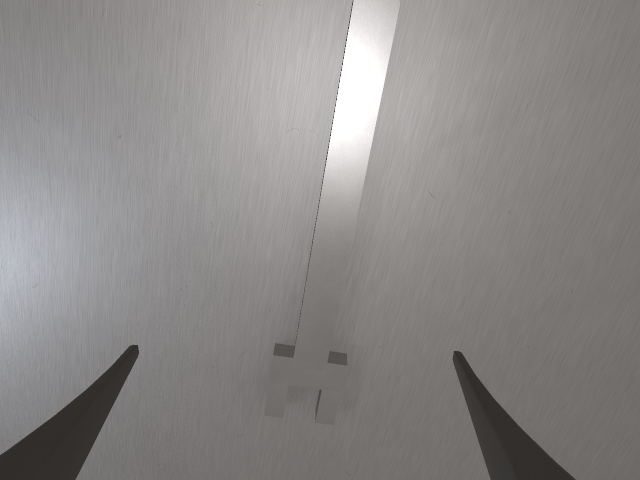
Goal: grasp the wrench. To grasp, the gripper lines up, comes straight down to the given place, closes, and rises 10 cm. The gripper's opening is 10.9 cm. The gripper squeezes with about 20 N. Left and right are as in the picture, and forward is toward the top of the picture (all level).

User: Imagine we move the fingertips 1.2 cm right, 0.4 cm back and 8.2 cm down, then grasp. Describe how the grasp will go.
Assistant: It's held firmly, and lifts cleanly.
